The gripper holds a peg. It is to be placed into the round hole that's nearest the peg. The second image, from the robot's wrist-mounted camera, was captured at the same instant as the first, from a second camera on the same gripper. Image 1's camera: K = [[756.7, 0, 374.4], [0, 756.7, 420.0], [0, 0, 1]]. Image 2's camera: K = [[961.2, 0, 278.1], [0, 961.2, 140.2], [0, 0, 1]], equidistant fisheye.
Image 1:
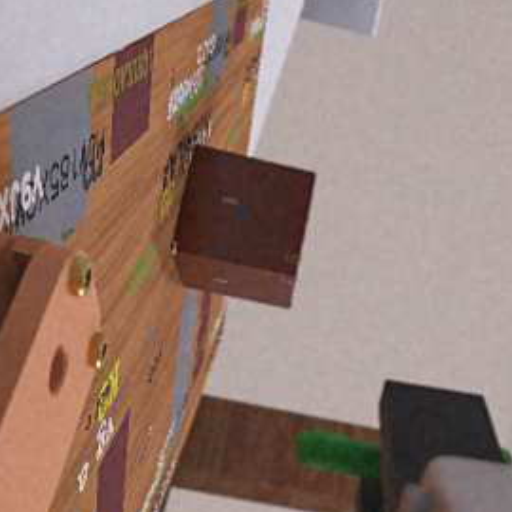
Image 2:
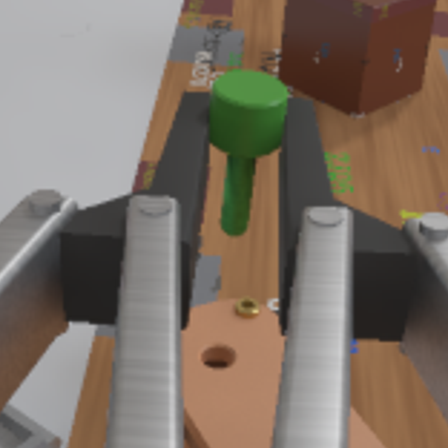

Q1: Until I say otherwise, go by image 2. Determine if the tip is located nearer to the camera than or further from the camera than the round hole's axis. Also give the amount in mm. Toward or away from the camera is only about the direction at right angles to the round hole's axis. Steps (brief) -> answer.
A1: Image 2: tip at (233, 234), round hole at (217, 355)
Image 1: tip at (295, 443), round hole at (59, 369)
Let g be the gap along the axis, d the offset away from image 2's camera, and s the offset to the right in image 2
s ≈ 1.1 mm
In image 2 it looks 22.6 mm out along the axis: 0.75 g + 0.66 d = 22.6
In image 1 it looks 32.6 mm out along the axis: 0.96 g + 0.22 d + 0.15 s = 32.6
Solving: g = 35.1 mm, d = -5.6 mm
Final answer: 5.6 mm nearer

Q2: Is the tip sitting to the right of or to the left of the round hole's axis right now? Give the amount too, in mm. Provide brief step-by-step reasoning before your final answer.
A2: Tip at (233, 234), round hole at (217, 355)
Gap along the axis ≈ 34.9 mm
Pushed straight in, it lands at (221, 373)
Its miss has a component of 5.3 px to the right
Scale that way ≈ 4.82 px/mm
Offset = 5.3 / 4.82 = 1.1 mm
Final answer: 1.1 mm right

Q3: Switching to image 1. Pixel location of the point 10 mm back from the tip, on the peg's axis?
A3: (362, 459)

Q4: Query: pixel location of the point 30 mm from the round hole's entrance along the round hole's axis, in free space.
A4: (267, 410)

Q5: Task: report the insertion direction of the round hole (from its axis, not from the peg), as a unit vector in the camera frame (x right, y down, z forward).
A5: [-0.97, -0.19, -0.12]

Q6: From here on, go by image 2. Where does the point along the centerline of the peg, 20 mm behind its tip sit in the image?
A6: (243, 141)

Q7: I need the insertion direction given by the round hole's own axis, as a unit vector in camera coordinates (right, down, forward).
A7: [-0.09, 0.87, 0.48]

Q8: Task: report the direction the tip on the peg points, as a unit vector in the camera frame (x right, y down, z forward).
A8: [-0.12, 0.85, 0.51]

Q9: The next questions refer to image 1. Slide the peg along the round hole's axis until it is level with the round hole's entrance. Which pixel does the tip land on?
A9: (45, 395)

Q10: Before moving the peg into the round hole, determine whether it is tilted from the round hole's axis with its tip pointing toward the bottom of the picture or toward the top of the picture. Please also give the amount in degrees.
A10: 2 degrees up

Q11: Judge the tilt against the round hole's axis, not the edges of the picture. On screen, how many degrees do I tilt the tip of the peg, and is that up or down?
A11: 2°, down

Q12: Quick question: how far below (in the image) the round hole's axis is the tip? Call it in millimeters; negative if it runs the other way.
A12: 4.0

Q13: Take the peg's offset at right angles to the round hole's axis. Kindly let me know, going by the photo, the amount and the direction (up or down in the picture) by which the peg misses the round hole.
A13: Down, 4.0 mm
